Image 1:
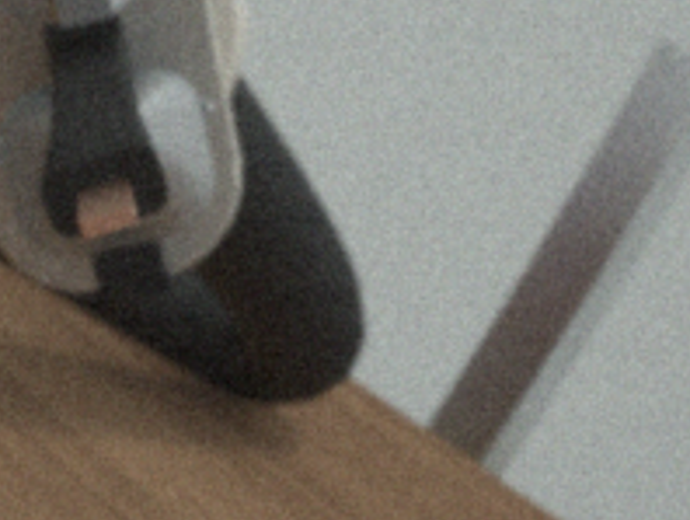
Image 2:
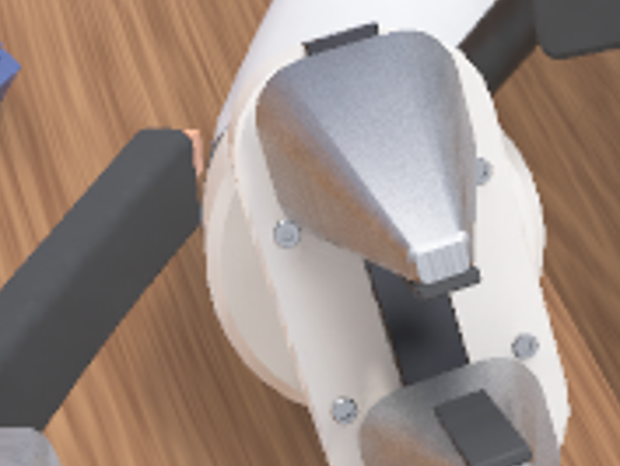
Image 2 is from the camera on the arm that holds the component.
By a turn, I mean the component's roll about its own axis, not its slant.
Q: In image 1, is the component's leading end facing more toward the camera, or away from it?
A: toward
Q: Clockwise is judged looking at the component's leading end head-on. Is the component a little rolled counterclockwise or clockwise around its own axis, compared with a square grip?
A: counterclockwise
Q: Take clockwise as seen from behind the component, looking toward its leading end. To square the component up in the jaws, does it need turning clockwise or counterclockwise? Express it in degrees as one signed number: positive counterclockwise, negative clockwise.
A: 7
